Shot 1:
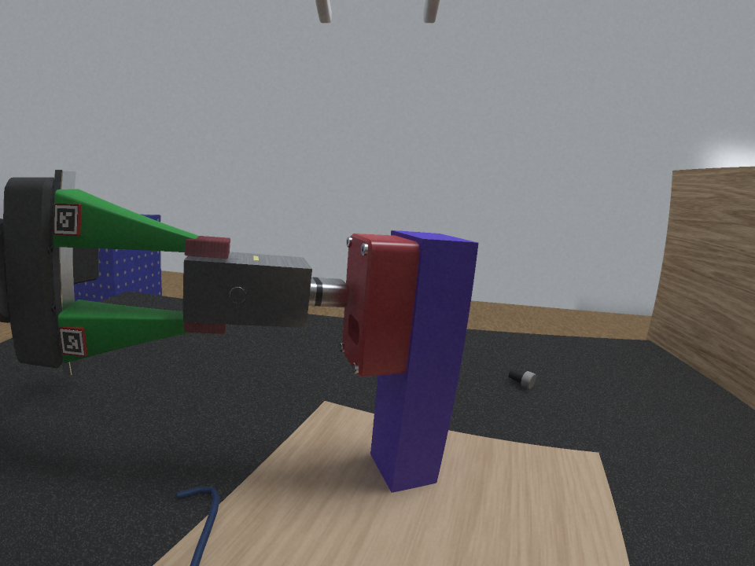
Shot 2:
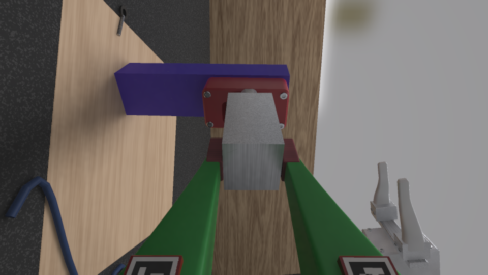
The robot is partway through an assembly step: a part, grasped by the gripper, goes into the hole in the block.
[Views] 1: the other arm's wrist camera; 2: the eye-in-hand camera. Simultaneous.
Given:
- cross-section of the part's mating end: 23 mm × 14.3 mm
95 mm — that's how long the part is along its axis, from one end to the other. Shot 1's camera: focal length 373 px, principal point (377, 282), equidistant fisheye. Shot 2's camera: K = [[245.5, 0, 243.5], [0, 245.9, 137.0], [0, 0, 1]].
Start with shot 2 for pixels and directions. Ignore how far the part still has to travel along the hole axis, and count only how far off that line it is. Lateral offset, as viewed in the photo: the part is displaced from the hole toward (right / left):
Right

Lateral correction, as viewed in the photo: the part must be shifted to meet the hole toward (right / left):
Left

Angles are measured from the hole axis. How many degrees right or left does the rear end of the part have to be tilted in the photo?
3° left.

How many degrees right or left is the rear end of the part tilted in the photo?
3° right.

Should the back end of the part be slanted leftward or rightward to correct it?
It should be slanted leftward.

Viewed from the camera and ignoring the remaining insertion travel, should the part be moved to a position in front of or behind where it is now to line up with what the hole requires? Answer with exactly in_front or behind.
behind
